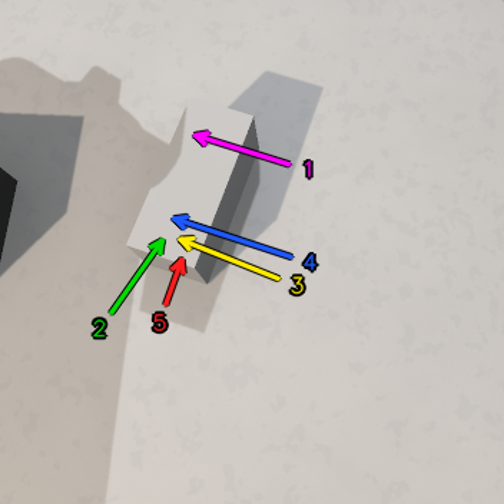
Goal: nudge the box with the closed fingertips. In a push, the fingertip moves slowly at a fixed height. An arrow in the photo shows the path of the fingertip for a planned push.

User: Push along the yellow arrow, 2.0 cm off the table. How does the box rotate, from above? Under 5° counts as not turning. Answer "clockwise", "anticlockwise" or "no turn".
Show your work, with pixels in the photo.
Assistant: The push goes from (278, 278) to (180, 239).
In the photo, it goes mostly left.
The center of mass is at (199, 192).
The push's line passes below the center of mass.
Pushing left, below the center of mass, turns it clockwise.
Answer: clockwise
